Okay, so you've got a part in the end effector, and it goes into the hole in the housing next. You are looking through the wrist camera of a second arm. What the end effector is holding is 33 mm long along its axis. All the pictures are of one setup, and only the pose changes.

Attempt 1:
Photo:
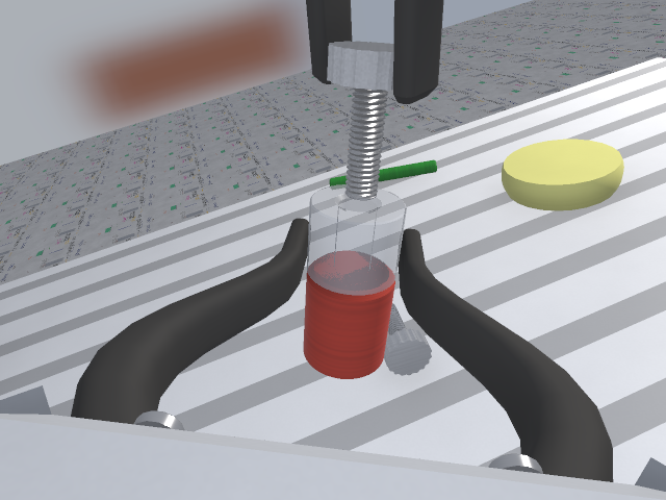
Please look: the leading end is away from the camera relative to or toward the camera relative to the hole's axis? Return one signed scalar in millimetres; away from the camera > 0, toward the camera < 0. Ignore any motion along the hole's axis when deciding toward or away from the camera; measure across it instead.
1

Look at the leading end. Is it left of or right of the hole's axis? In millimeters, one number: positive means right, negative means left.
0

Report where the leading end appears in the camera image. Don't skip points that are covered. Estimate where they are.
(360, 194)

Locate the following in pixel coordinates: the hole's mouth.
(358, 201)

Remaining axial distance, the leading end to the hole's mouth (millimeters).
2 mm

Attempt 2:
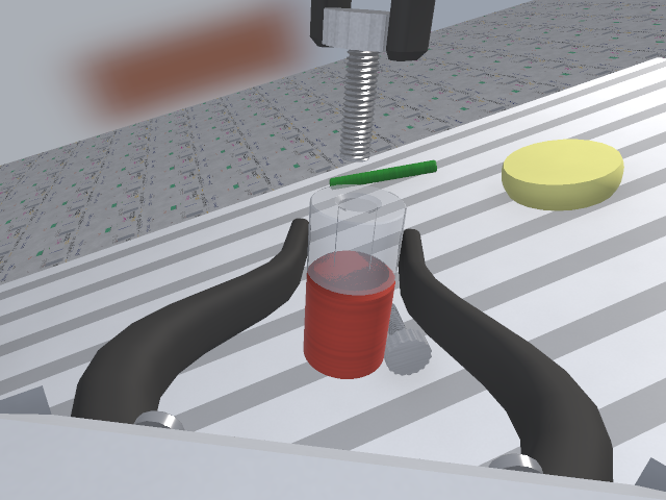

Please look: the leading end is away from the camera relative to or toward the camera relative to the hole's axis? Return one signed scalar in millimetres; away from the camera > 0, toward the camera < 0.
10

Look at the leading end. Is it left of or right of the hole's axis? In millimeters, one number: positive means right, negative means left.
-2

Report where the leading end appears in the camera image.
(354, 157)

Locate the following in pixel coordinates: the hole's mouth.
(358, 201)

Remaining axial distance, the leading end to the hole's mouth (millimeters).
8 mm

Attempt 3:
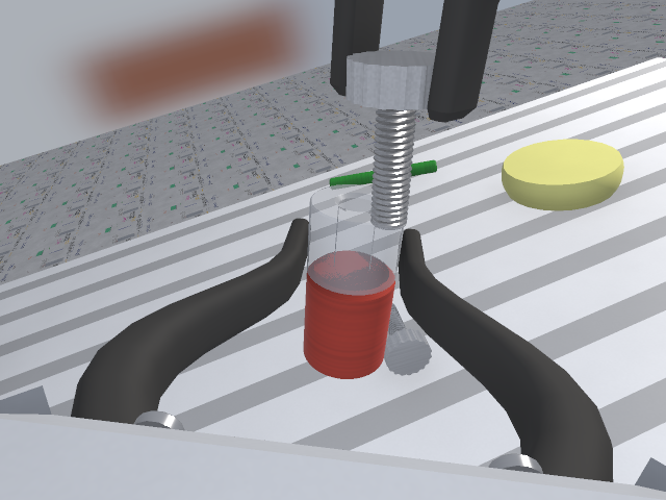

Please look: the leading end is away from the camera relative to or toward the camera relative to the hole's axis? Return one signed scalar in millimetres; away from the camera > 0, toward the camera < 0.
-13

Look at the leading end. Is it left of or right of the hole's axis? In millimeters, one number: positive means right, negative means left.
7

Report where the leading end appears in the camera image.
(388, 222)

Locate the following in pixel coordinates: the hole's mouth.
(358, 201)

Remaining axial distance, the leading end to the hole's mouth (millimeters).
2 mm
